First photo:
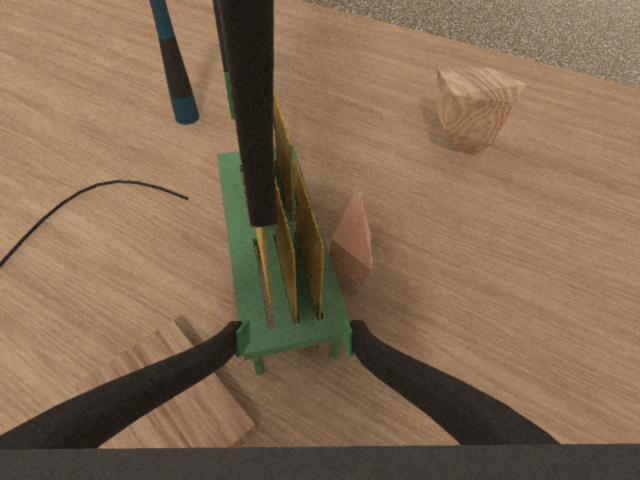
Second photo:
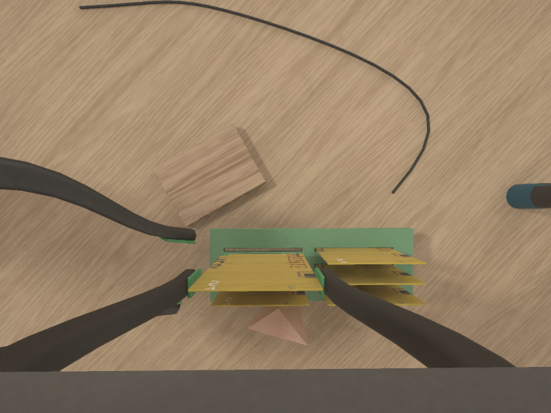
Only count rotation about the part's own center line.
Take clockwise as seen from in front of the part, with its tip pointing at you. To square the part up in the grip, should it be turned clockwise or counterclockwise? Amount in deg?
0 deg
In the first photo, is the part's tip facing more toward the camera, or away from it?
Away
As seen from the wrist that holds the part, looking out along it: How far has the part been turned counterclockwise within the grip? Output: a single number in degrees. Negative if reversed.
0
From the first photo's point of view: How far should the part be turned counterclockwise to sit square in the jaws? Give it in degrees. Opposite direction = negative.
0
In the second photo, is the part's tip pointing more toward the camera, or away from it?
Away
